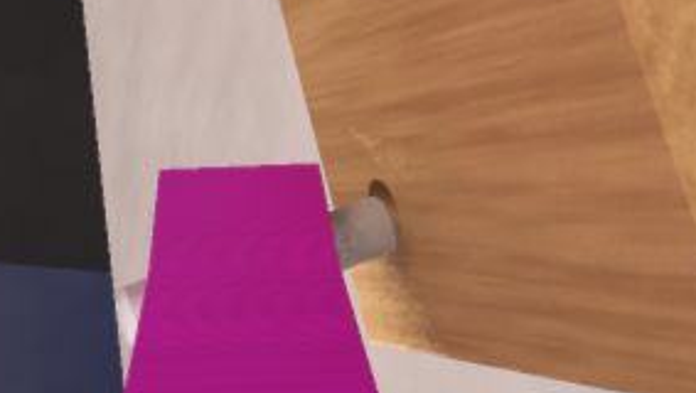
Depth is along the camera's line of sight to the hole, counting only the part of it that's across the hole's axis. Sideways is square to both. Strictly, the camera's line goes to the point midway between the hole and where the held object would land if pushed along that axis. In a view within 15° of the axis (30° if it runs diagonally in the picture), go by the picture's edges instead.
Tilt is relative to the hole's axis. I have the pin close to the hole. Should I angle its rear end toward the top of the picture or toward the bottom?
Top

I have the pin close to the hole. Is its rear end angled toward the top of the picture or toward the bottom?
Bottom

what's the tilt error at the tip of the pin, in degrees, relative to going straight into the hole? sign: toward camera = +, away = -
+5°

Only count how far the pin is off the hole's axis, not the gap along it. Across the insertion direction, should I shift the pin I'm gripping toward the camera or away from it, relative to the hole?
I should shift it away from the camera.

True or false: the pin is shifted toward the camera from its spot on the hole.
True

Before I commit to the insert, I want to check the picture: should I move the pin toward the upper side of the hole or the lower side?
Move it toward the upper side in the picture.
